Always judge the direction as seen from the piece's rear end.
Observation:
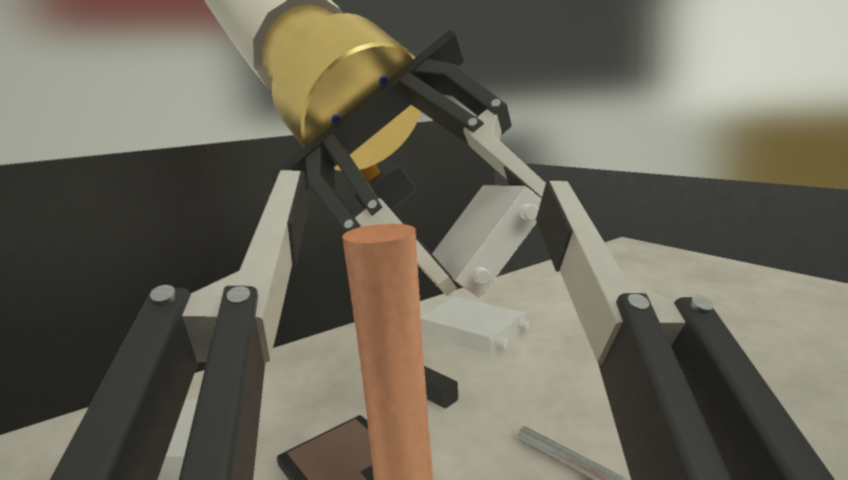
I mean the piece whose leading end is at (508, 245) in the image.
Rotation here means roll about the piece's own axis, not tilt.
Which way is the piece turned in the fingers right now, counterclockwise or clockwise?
Clockwise
